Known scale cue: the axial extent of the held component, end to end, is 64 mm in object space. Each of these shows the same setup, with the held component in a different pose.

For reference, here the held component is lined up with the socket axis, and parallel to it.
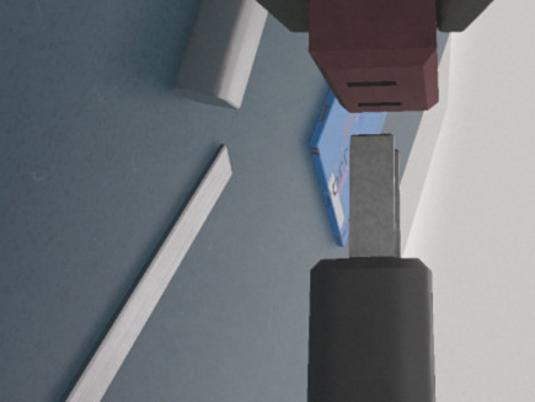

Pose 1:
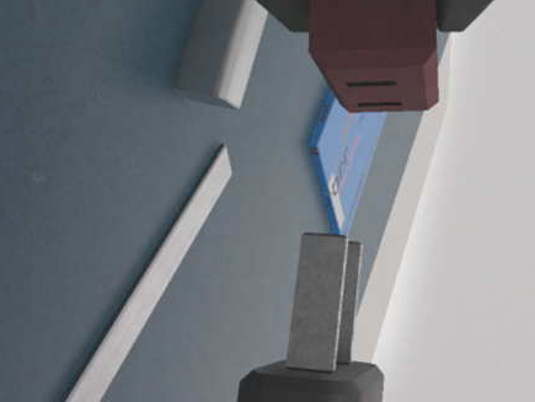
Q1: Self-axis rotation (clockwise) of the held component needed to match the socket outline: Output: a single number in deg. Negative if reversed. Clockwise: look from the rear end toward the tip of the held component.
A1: 3
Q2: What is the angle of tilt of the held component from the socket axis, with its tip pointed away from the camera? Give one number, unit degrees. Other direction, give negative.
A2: 0
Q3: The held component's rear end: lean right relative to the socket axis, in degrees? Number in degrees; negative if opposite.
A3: -6
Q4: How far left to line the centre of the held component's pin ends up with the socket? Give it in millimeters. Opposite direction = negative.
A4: -6
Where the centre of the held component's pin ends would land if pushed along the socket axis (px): [336, 95]
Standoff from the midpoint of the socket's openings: 21 mm

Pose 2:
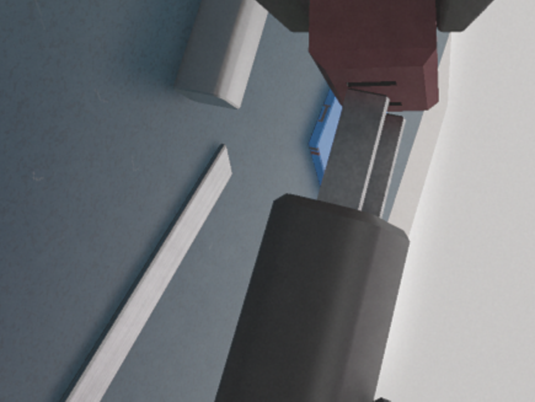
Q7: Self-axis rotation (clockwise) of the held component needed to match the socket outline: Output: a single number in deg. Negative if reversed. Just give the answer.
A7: 8
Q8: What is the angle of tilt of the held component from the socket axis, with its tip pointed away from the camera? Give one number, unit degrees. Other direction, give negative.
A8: -2
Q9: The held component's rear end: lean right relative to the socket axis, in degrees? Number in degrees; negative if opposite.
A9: -15
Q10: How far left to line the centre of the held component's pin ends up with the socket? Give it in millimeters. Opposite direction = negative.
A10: 0
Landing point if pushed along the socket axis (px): [378, 95]
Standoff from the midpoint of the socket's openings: 1 mm

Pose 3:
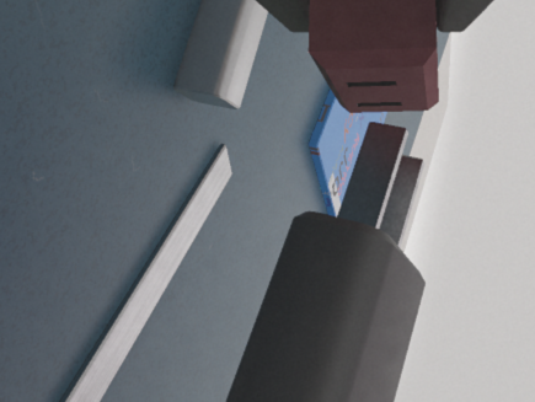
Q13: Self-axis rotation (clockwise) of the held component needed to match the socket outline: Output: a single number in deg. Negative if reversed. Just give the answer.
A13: 12
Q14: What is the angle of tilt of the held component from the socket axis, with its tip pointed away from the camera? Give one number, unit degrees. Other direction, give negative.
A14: 9
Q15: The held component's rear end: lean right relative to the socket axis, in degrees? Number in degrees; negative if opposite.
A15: -18
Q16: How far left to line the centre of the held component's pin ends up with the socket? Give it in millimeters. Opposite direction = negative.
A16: 4
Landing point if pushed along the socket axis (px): [398, 105]
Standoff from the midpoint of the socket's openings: 6 mm

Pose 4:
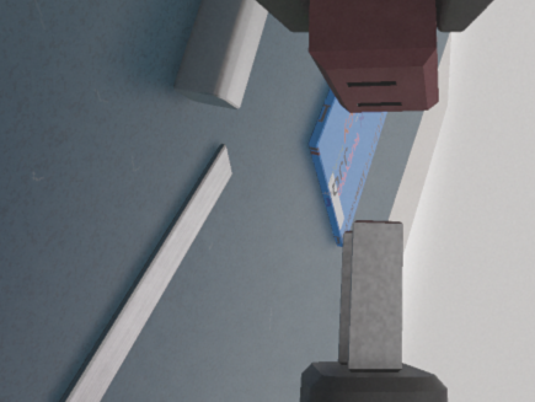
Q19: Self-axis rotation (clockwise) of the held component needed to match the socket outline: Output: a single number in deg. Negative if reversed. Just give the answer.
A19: -13
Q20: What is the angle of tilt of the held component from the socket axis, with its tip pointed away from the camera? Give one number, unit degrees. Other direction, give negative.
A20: 2
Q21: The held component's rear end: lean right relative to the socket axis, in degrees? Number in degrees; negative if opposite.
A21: -2
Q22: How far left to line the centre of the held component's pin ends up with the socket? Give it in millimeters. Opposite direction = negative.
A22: -1
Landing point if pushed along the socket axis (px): [371, 78]
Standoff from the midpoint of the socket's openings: 21 mm

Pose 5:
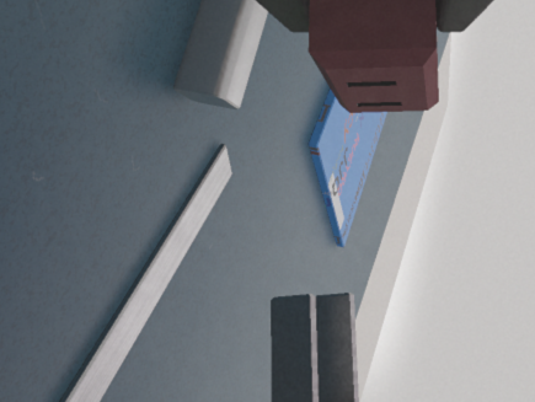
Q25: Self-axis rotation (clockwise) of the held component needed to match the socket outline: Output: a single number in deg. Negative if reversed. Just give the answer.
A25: 18
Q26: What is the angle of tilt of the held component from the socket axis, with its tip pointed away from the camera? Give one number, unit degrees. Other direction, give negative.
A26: 2
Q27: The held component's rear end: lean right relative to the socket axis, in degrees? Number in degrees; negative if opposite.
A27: 3
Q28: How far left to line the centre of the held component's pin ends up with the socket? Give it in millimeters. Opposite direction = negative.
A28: -9
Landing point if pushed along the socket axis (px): [318, 101]
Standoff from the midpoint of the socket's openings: 29 mm

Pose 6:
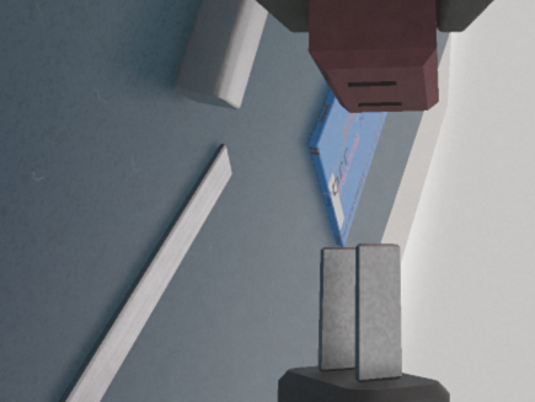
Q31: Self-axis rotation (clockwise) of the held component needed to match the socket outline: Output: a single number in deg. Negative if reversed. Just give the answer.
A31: -32
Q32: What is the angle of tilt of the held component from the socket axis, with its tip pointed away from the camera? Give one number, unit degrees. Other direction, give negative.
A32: -1
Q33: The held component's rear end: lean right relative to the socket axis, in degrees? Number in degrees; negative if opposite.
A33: 0
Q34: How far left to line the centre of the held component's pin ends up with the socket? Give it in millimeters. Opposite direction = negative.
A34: -3
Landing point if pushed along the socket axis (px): [359, 96]
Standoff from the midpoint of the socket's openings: 23 mm

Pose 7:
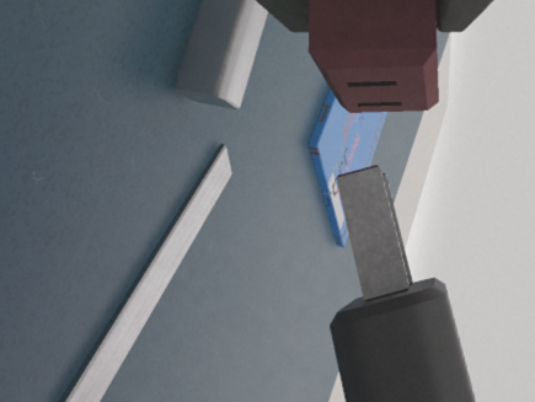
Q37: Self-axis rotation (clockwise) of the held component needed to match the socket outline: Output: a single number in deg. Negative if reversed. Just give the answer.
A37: 0
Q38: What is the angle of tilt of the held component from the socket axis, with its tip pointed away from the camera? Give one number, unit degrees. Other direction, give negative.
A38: -2
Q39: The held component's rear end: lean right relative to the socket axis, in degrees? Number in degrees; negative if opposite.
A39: 14
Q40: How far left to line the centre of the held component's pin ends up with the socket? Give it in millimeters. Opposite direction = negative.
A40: -2
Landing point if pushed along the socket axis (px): [362, 93]
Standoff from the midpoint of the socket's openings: 12 mm
